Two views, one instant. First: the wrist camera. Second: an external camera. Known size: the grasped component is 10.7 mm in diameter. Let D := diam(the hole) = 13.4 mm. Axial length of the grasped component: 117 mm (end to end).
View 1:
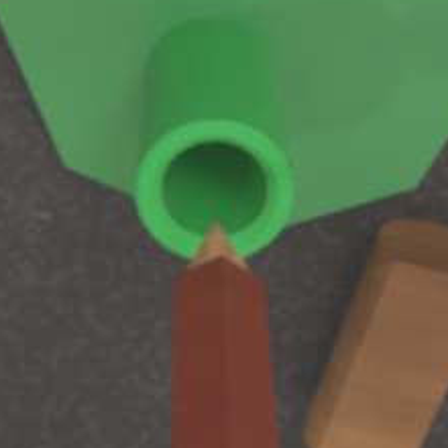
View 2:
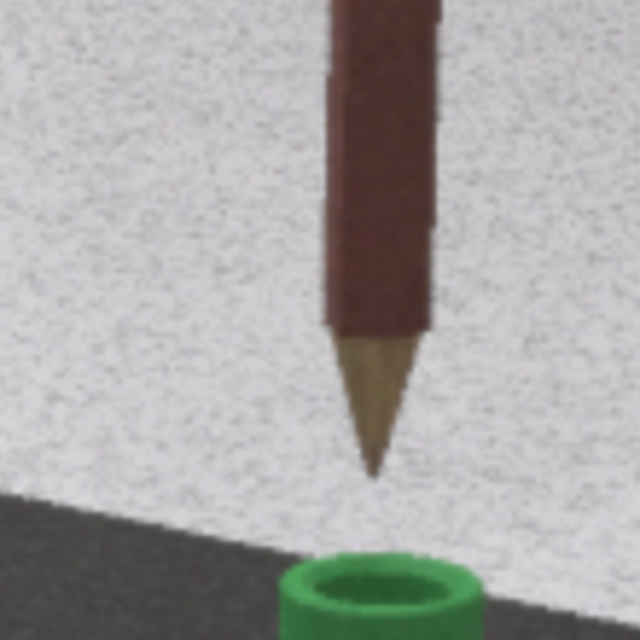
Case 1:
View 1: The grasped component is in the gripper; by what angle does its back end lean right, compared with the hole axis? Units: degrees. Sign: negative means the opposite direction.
0

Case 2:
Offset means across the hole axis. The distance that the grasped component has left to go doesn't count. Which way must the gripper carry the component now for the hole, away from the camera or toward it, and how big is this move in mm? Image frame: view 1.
Away from the camera, 1.2 mm.
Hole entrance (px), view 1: x=214, y=195
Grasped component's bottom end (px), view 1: x=215, y=228
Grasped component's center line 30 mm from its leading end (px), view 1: x=220, y=382
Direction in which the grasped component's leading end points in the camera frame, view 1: [-0.04, -0.62, 0.78]
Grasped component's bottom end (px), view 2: x=372, y=477
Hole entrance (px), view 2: x=382, y=581
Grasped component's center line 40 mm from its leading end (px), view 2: x=383, y=68
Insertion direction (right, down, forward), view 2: [-0.01, 0.97, 0.23]
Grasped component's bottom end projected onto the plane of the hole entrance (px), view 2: x=370, y=580
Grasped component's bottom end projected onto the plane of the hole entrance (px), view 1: x=214, y=186

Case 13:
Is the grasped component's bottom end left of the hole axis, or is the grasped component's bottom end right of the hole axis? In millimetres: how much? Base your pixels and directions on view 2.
Left, 1.2 mm

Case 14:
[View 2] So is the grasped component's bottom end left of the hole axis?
Yes
